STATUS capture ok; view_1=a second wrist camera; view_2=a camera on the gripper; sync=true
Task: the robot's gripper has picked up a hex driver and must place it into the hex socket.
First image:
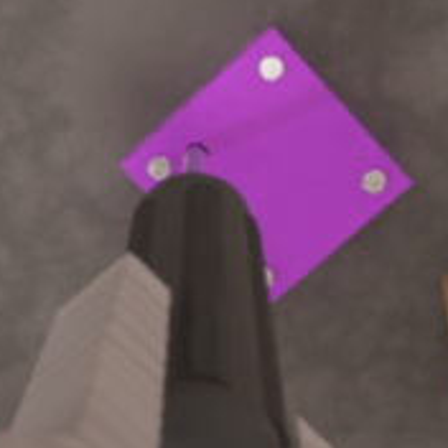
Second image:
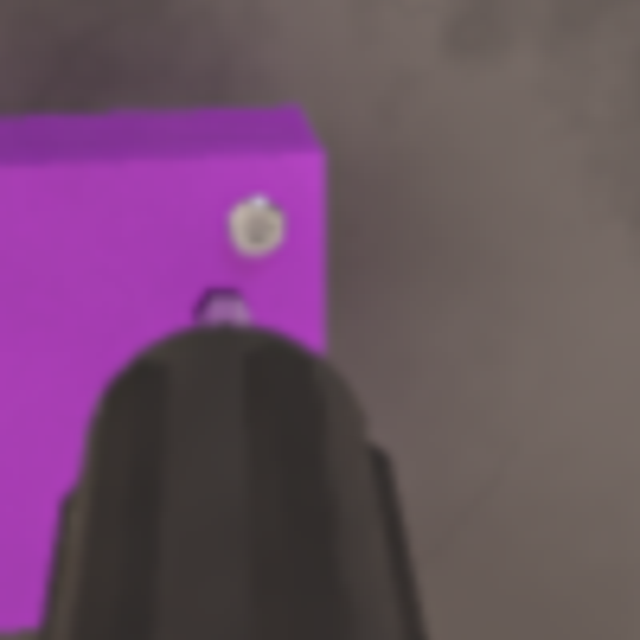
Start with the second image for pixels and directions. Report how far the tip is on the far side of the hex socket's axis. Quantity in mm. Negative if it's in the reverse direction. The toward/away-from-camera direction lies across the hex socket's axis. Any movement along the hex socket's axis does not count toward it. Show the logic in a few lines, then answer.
Tip at (225, 318), hex socket at (221, 313)
Gap along the axis ≈ 1.7 mm
Pushed straight in, it lands at (222, 310)
Its miss has a component of 1.8 px toward the camera
Scale that way ≈ 11.58 px/mm
Offset = 1.8 / 11.58 = 0.2 mm
So: -0.2
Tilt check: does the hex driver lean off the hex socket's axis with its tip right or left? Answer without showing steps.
right
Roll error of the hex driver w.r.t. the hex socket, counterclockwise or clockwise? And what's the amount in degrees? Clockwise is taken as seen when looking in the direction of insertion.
Hard to tell from this view: probably between 12° clockwise and 16° counterclockwise. I'd look again from closer, or from another side.
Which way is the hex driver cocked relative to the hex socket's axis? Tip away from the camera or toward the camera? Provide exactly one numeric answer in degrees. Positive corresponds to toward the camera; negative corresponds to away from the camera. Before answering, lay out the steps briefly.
Tip at (225, 318)
50 mm back along its center line: (228, 540)
If it were straight, that would be at (329, 607)
The difference has a component of 92.3 px toward the camera
At about 14.14 px/mm, that's 92.3 / 14.14 = 6.5 mm
Its rear end leans asin(6.5 / 50) = 7° that way, so its tip points away from the camera
So: -7
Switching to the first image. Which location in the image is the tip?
(195, 155)
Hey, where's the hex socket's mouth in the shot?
(196, 153)
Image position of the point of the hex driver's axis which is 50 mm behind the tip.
(192, 268)
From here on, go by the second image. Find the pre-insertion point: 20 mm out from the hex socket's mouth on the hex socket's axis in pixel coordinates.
(256, 410)
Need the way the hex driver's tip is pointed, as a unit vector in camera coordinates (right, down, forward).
[-0.04, -0.42, 0.91]
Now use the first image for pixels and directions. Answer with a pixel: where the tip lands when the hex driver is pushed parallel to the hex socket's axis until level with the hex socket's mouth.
(195, 153)
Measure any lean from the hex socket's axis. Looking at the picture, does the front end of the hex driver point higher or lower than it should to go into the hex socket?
higher
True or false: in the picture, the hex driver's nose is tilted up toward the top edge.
True
